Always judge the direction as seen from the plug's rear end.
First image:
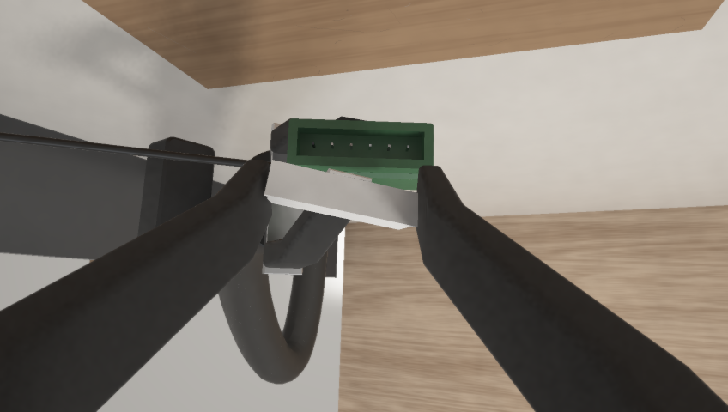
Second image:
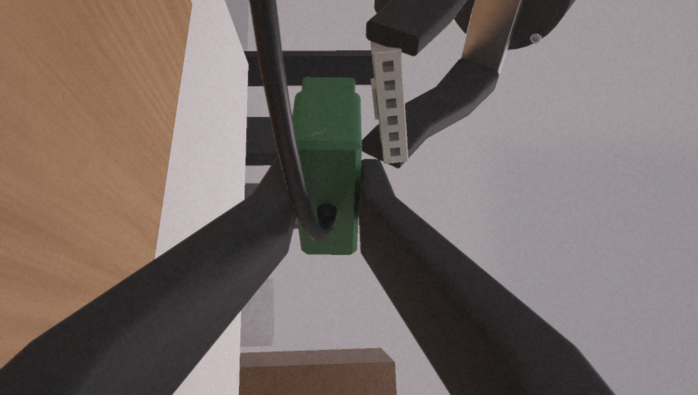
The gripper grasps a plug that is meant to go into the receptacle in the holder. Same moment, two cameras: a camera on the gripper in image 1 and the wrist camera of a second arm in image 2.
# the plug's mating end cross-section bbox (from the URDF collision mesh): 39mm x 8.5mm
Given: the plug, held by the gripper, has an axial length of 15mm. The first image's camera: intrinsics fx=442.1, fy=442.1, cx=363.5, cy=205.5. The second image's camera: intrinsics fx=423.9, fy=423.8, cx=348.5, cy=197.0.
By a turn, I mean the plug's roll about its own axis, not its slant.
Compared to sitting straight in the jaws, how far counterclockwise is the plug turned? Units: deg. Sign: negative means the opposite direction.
-9
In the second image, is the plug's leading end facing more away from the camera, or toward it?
Toward
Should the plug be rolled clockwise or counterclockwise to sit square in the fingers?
Counterclockwise
